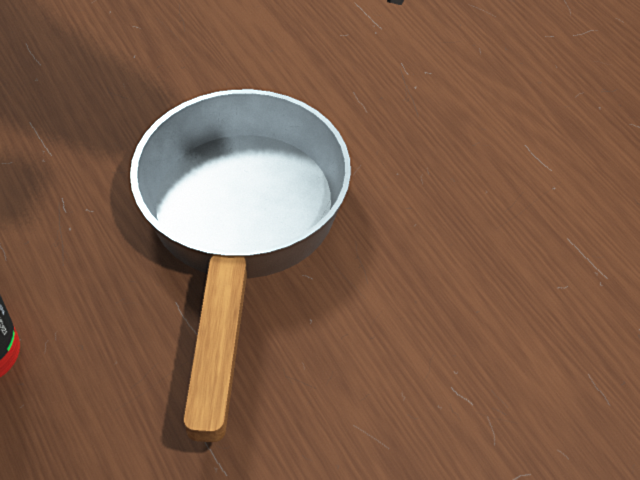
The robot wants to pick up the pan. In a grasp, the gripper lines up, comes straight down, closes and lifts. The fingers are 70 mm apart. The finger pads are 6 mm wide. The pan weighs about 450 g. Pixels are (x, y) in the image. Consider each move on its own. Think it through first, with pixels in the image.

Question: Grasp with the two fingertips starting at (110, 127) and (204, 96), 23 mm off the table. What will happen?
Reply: Way in: clear.
Between the pads: nothing. They close 10 mm to the side of it.
Answer: The fingers miss it, and close on air.

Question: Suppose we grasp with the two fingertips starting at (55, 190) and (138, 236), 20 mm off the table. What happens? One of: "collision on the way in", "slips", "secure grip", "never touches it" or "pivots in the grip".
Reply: Way in: a finger hits the pan at (153, 223).
Answer: collision on the way in
